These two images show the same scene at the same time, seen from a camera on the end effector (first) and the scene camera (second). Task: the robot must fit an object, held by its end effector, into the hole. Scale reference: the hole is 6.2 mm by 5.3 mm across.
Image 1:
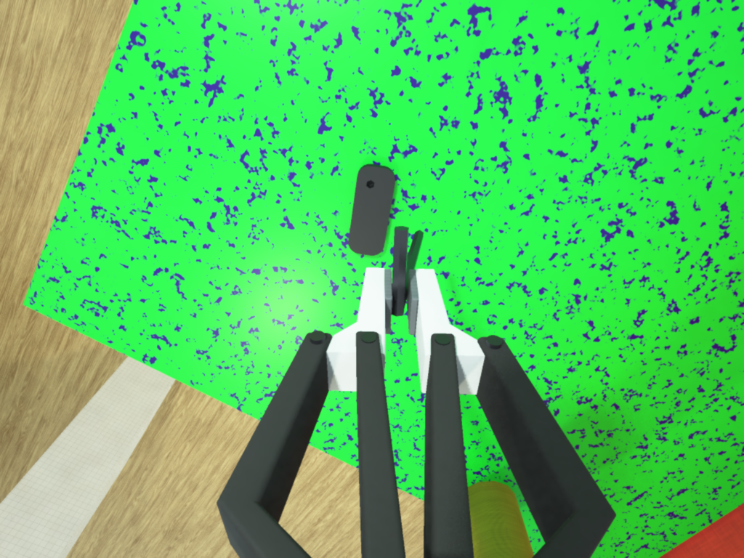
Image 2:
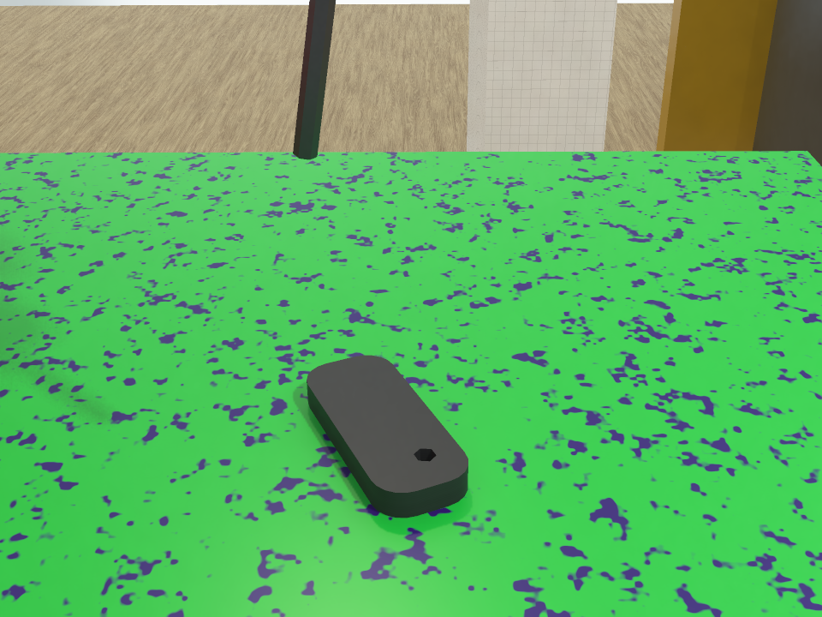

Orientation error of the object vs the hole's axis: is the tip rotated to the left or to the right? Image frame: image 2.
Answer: left
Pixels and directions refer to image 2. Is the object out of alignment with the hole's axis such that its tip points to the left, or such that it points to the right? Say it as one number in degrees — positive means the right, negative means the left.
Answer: -10
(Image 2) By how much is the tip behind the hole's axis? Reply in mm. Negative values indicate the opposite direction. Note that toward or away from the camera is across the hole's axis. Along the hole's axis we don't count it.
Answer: -10
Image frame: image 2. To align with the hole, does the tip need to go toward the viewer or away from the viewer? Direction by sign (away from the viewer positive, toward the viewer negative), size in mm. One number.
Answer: 10
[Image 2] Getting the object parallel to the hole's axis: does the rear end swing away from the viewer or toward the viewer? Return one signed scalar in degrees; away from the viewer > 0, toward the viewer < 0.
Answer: -3
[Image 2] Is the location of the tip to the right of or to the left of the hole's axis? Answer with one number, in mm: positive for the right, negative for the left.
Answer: -26
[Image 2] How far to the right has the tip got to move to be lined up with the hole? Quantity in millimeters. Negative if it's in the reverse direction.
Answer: 26
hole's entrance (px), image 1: (370, 184)
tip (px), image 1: (419, 234)
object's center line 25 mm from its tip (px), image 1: (414, 250)
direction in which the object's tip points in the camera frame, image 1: [0.19, -0.39, 0.90]
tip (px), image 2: (304, 156)
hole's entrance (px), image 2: (425, 454)
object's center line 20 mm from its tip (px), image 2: (315, 63)
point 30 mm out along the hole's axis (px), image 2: (424, 360)
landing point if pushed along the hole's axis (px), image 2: (325, 482)
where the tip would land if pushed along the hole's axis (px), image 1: (409, 190)
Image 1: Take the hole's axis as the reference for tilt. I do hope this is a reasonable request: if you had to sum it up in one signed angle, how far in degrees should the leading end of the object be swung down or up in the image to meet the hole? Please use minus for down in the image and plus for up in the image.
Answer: +2°
